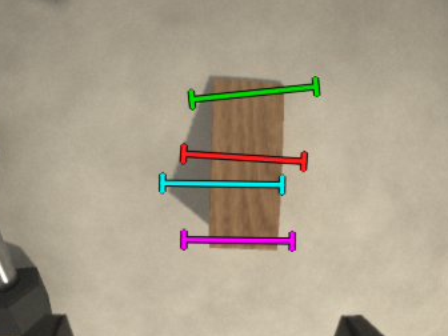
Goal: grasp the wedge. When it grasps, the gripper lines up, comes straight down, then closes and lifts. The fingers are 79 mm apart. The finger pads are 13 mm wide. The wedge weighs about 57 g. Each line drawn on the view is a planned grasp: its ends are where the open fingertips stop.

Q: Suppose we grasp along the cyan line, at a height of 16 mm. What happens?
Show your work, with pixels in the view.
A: Open fingertips: [162, 183] and [282, 184]
Way in: clear.
The fingers overlap it by 11 mm from their tips.
Width at the pads: 44 mm
Once gripped, the pads press on it head-on.
Weight: about 57 g
Center of mass: [244, 182], 1 mm horizontally from the middle of where it's gripped
The pads can hold that.
Answer: It's held firmly, and lifts cleanly.
